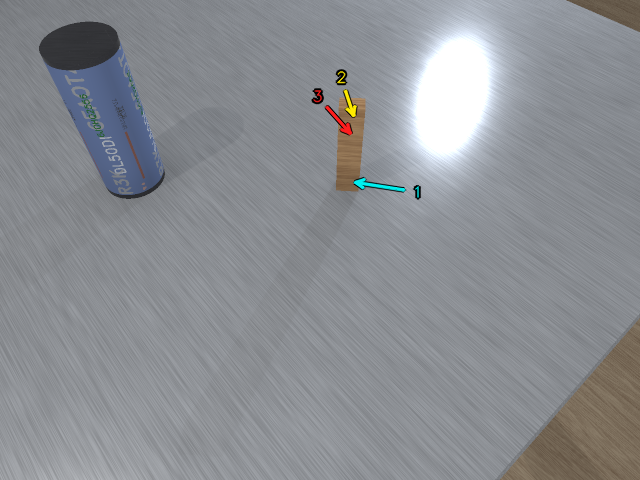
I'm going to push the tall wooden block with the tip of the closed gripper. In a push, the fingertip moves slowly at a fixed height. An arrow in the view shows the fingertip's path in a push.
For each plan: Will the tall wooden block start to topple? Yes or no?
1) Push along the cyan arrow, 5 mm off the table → No
